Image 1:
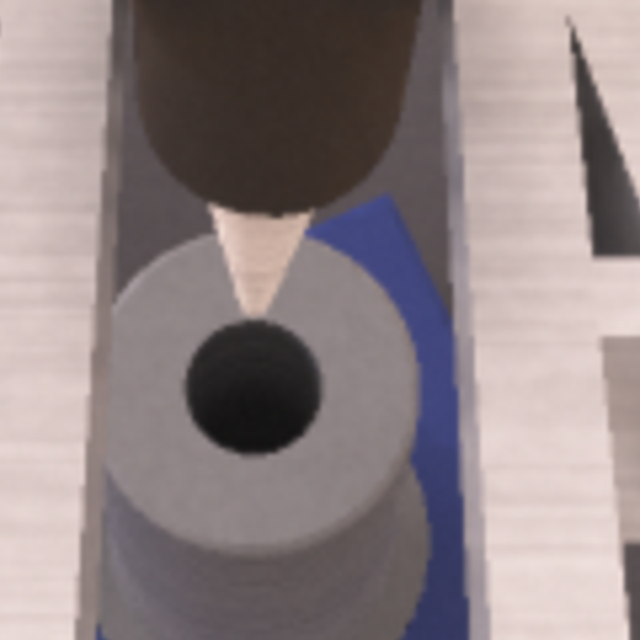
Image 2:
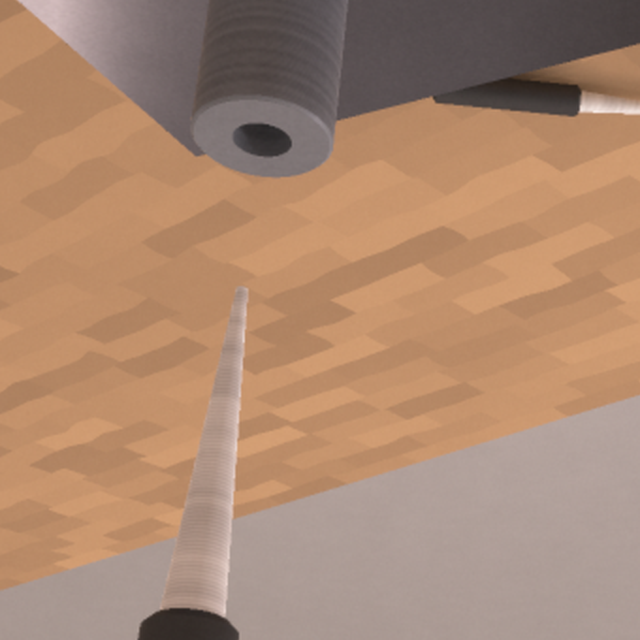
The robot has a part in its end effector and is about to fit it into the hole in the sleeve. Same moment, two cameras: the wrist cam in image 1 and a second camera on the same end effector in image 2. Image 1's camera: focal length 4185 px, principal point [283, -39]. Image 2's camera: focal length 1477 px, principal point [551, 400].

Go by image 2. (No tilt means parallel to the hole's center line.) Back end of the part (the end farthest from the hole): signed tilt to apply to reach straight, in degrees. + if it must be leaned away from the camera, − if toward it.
3°
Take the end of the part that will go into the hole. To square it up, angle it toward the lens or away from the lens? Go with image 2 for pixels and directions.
Toward the lens
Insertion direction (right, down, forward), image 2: [0.02, -0.91, 0.42]
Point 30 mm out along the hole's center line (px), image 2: [232, 376]
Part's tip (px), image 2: [242, 289]
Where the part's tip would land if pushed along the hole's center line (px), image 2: [261, 136]
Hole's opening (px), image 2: [262, 140]
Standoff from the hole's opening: 19.8 mm
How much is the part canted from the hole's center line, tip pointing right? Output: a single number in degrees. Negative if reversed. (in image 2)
1
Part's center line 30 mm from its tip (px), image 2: [202, 547]
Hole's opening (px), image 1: [253, 387]
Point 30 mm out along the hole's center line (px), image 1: [255, 226]
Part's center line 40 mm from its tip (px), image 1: [270, 77]
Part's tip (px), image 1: [254, 302]
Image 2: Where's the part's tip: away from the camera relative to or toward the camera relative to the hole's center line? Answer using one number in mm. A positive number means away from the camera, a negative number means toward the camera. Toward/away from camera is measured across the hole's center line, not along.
-0.7
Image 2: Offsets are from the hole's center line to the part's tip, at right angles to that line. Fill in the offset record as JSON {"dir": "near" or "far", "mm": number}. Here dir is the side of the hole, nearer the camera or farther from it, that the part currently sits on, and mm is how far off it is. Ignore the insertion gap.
{"dir": "near", "mm": 0.7}
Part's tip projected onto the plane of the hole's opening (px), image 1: [254, 401]
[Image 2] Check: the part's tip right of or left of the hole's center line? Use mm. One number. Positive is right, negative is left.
-0.2
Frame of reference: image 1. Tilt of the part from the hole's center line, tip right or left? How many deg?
Left, 1°
